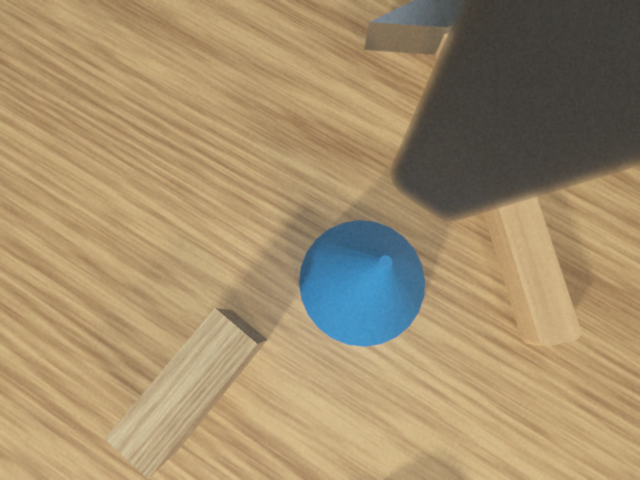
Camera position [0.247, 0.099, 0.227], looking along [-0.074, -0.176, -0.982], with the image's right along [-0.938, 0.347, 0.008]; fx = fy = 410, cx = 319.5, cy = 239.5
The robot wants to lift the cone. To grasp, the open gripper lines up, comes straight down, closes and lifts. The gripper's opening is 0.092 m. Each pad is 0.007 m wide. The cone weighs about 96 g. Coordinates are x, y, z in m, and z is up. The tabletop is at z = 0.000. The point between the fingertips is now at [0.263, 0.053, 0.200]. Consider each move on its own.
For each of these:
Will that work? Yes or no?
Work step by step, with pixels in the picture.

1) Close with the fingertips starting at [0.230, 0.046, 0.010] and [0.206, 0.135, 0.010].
Open fingertips: [310, 214] and [414, 357]
Their height above the table: 0.010 m
Way in: clear.
The fingers overlap it by 0.068 m from their tips.
Width at the pads: 0.060 m
Once gripped, the pads press on it about 20° from head-on.
Weight: about 96 g
Center of mass: [366, 277], 0.003 m horizontally from the middle of where it's gripped
The pads can hold that.
Answer: Yes

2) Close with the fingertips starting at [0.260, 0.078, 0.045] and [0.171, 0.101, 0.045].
Open fingertips: [270, 283] and [475, 262]
Their height above the table: 0.045 m
Way in: clear.
The fingers overlap it by 0.033 m from their tips.
Width at the pads: 0.032 m
Once gripped, the pads press on it about 20° from head-on.
Weight: about 96 g
Center of mass: [366, 277], 0.000 m horizontally from the middle of where it's gripped
The pads can hold that.
Answer: Yes
